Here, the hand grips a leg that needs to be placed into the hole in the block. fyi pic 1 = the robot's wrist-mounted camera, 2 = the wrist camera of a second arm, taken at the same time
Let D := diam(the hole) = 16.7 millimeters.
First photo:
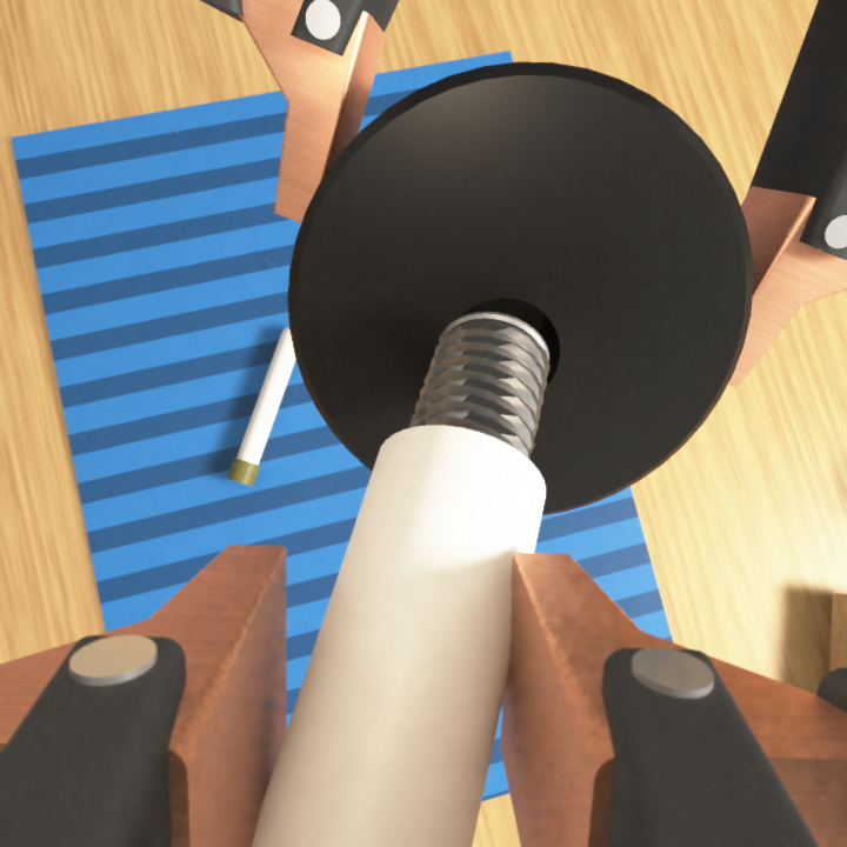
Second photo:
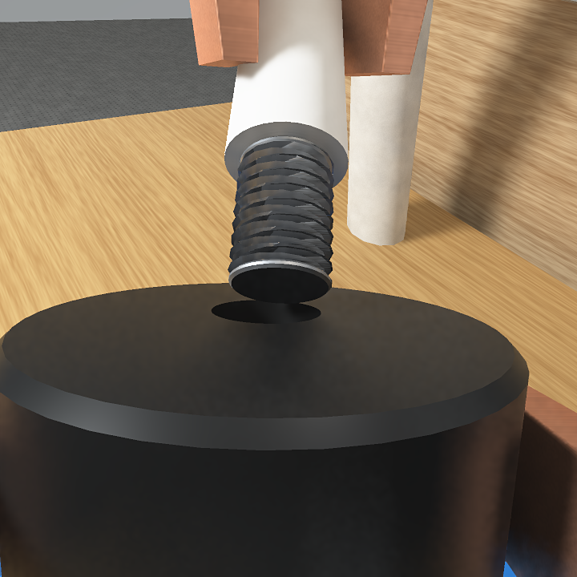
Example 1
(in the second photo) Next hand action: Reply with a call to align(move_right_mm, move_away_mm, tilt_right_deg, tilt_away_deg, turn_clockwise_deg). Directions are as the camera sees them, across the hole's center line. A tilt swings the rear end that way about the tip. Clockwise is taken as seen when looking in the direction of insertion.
align(-1.9, 1.1, -2, -31, 0)

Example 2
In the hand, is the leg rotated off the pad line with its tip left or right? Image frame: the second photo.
Left
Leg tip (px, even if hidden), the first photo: [494, 351]
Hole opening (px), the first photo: [502, 354]
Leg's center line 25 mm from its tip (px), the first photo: [453, 501]
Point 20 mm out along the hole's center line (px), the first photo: [511, 406]
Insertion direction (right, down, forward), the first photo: [0.06, -0.41, 0.91]
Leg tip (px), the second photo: [279, 287]
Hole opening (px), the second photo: [266, 310]
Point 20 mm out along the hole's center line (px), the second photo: [270, 175]
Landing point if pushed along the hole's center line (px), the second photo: [279, 312]
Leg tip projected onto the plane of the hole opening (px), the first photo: [493, 343]
